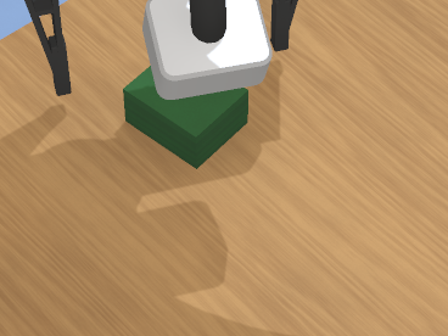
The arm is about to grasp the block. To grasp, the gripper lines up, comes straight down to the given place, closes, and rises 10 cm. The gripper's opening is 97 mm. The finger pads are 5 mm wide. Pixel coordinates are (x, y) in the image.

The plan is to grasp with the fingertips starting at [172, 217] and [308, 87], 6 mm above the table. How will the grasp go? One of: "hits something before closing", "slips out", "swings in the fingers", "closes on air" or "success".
closes on air
